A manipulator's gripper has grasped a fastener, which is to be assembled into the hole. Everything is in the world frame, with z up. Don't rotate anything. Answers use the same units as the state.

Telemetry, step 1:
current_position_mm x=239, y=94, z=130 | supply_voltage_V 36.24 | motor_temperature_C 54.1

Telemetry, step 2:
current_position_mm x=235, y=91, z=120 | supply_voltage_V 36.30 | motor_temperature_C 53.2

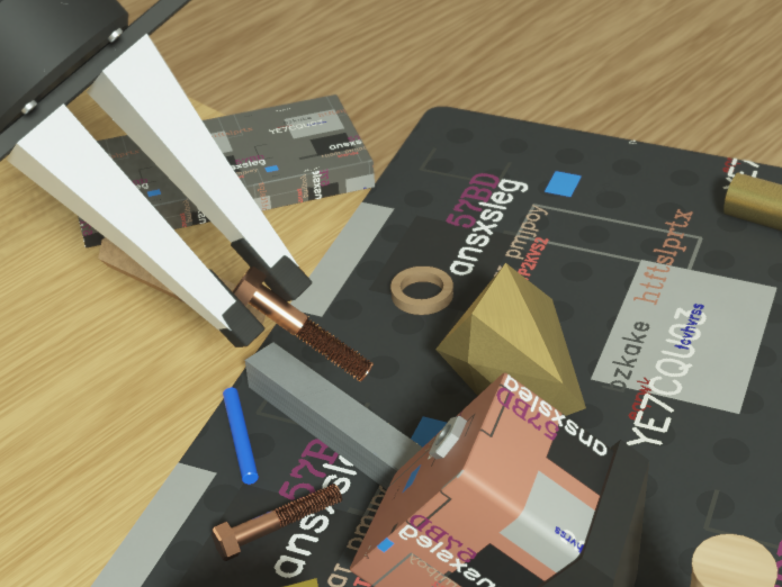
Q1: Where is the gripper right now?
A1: x=235, y=91, z=120

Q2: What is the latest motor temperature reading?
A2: 53.2 C

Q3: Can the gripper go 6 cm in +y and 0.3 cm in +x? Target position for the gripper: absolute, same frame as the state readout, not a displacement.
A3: x=238, y=151, z=120

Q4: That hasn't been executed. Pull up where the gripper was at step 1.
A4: x=239, y=94, z=130
